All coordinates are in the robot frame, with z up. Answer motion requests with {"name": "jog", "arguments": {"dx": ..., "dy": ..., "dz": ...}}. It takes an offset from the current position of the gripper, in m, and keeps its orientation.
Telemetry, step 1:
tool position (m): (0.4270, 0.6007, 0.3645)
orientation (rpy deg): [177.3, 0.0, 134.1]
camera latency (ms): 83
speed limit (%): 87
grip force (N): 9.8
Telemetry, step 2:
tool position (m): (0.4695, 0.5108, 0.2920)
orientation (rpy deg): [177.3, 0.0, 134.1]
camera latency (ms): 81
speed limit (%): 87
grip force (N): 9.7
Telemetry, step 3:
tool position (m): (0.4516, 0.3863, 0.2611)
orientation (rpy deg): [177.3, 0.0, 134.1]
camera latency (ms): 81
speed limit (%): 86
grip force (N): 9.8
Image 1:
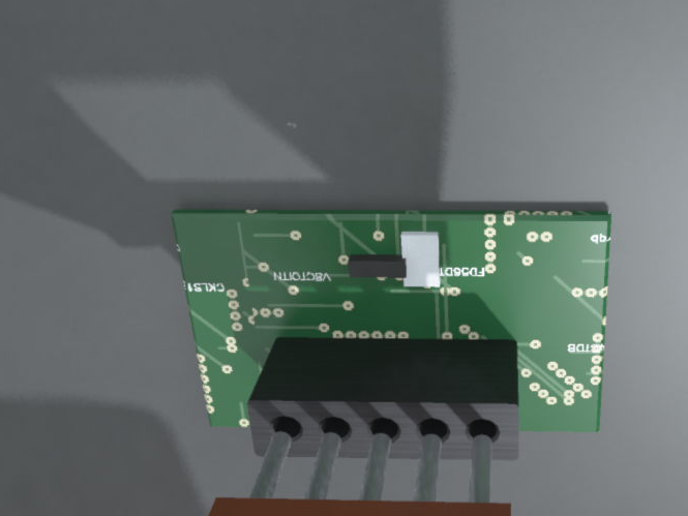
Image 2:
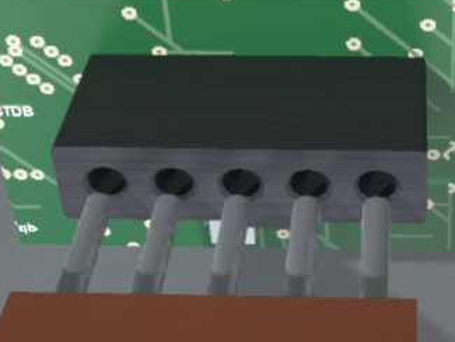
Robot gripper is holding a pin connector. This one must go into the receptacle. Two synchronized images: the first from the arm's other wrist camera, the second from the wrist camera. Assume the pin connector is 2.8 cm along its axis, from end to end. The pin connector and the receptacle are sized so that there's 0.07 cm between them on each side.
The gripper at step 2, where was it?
(0.4695, 0.5108, 0.2920)
